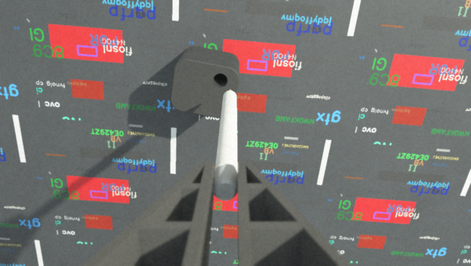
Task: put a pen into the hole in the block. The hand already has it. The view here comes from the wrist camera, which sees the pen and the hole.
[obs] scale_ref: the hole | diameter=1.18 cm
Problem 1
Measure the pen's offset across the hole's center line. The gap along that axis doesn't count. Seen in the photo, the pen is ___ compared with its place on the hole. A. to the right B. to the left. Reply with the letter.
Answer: A
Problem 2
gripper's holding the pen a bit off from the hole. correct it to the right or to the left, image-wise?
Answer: to the left
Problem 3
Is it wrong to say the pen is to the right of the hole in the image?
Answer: No
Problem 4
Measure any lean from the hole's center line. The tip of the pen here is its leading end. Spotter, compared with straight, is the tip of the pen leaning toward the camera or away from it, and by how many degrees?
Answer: Away from the camera, 2°
